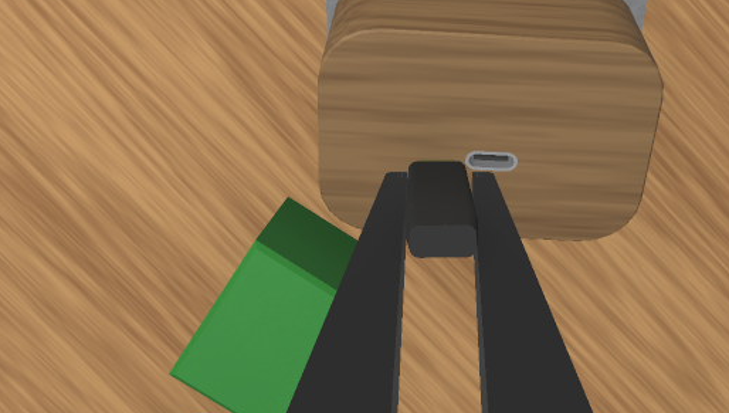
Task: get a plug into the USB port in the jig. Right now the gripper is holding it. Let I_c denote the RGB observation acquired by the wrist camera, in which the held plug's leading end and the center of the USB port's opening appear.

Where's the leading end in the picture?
(436, 165)
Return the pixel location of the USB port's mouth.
(491, 161)
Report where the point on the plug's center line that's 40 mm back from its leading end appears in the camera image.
(441, 227)
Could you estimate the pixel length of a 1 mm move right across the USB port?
5.2
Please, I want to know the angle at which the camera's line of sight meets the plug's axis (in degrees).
13.0°
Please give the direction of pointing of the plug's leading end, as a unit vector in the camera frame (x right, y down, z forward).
[-0.02, -0.16, 0.99]
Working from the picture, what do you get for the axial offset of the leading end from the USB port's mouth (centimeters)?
0.1 cm
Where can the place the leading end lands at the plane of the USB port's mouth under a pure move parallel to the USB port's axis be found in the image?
(436, 161)
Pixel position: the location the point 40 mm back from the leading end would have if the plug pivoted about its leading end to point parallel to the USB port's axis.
(435, 311)
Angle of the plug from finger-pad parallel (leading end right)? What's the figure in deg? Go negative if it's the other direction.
-1.4
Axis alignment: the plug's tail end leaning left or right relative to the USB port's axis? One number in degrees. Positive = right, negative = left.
2.4
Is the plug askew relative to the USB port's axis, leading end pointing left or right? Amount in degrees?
Left, 2.4°
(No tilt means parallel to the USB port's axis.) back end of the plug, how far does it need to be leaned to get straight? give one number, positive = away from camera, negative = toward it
+20.1°
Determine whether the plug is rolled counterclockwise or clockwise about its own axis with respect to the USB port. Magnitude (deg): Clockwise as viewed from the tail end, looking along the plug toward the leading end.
Counterclockwise, 3.5°
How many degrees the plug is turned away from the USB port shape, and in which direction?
3.5° counterclockwise
